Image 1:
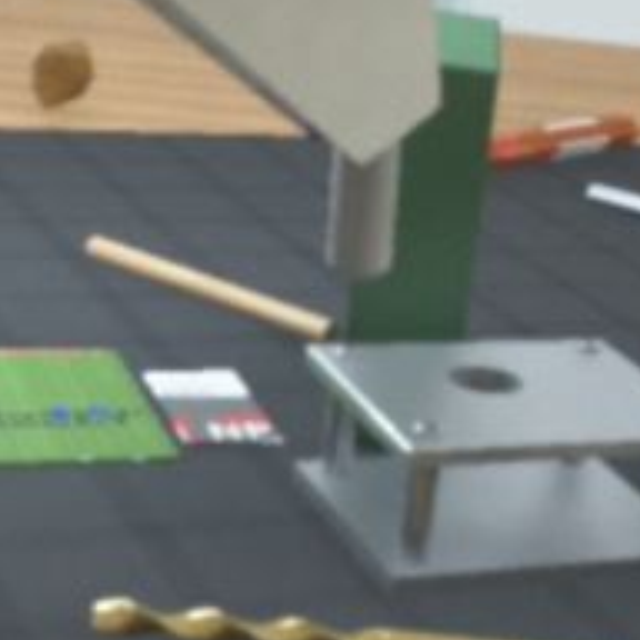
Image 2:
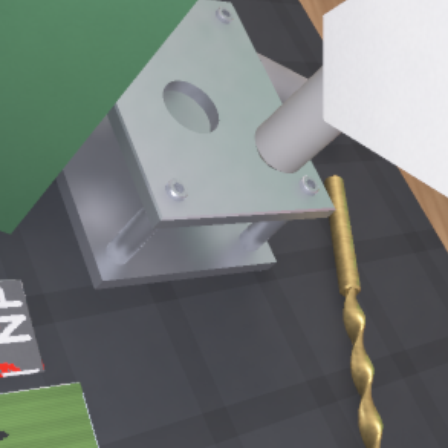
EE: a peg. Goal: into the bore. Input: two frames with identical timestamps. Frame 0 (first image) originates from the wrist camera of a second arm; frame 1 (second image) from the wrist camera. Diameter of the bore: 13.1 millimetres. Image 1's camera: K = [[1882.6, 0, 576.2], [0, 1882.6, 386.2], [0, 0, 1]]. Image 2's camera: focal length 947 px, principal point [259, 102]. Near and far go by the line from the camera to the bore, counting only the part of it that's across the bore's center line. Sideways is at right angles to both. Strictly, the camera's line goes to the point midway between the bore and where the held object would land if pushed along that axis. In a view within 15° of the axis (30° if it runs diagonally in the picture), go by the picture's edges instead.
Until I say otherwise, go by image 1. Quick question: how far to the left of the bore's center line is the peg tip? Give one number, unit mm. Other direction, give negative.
23.0
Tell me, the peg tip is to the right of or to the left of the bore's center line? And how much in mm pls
23.0 mm left
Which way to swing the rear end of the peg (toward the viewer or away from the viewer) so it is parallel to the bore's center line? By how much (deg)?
1.0 deg away
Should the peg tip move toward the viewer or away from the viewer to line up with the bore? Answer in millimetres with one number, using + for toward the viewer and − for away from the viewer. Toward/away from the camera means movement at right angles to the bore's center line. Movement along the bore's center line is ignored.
-5.9
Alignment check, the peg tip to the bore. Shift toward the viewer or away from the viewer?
Away
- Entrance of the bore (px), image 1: [485, 379]
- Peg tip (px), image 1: [357, 273]
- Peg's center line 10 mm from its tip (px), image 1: [362, 213]
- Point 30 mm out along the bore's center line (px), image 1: [510, 206]
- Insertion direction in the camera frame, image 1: [-0.15, 0.93, 0.33]
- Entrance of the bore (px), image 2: [191, 106]
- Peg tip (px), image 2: [272, 153]
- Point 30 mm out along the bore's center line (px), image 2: [278, 7]
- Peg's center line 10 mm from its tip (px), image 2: [307, 121]
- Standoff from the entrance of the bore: 17.2 mm
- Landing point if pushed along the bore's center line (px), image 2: [218, 207]
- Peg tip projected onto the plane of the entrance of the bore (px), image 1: [346, 374]
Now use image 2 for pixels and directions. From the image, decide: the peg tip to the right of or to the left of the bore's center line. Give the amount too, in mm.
17.0 mm right
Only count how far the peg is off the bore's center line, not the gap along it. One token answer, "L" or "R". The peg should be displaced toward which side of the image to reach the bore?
L
